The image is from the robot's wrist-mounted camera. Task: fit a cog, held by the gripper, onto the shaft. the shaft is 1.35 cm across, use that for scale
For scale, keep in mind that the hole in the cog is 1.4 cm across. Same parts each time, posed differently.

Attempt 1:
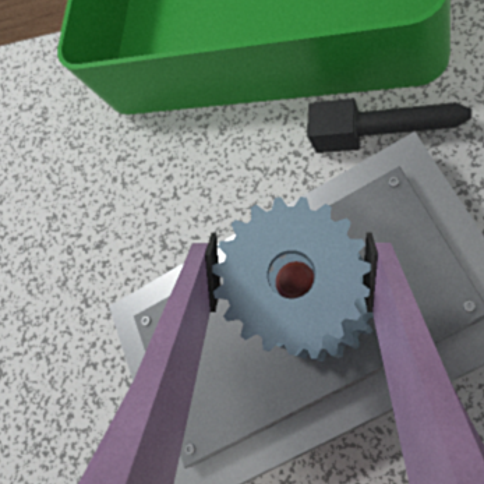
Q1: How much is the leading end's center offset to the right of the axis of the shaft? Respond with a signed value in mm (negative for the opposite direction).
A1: 2

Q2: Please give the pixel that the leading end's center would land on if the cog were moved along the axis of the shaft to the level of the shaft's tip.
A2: (298, 282)

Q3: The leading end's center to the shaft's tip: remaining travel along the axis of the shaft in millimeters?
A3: 8 mm

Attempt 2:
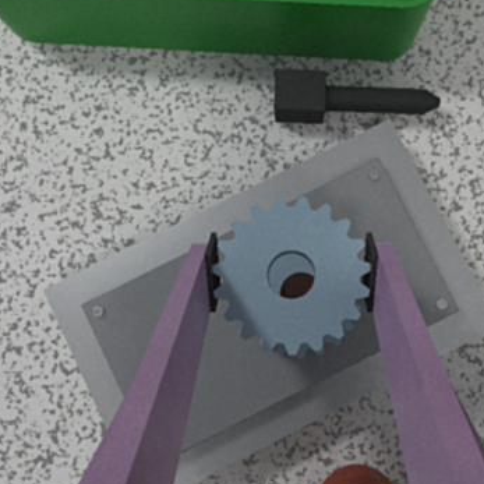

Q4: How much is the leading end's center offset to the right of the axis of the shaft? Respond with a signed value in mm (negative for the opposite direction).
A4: -3

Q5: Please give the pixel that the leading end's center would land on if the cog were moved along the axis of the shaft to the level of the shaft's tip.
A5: (291, 277)

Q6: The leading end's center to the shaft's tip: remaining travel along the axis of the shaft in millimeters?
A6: Unclear from nearly end-on: about 0 to 9 mm. A look from the side would help.
